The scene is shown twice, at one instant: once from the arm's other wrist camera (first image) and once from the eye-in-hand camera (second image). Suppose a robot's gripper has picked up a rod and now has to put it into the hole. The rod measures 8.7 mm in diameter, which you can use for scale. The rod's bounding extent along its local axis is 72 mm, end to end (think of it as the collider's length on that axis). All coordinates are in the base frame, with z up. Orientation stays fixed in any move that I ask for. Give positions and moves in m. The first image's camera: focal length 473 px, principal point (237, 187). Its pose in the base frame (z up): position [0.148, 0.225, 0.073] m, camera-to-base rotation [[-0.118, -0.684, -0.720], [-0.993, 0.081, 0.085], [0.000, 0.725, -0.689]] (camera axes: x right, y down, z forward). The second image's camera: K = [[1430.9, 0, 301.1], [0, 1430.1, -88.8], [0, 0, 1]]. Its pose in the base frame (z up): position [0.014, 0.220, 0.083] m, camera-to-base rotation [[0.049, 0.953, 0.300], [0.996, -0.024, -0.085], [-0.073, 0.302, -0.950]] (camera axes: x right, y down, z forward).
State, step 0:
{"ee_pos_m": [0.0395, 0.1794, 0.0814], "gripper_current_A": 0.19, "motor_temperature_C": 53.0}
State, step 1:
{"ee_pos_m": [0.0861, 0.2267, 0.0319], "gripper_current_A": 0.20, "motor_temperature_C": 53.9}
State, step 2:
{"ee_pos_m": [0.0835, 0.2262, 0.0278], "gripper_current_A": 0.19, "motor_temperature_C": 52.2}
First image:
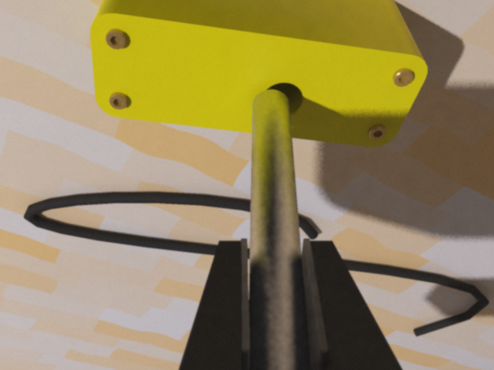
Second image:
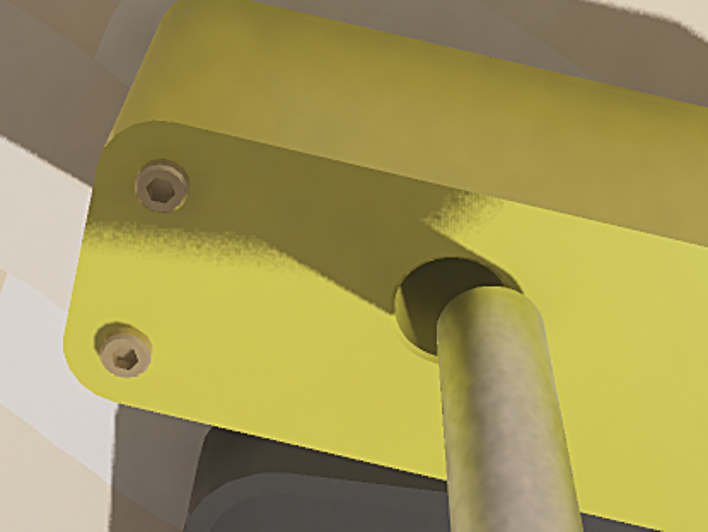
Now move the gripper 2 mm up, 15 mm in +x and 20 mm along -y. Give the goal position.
[0.0985, 0.2062, 0.0298]
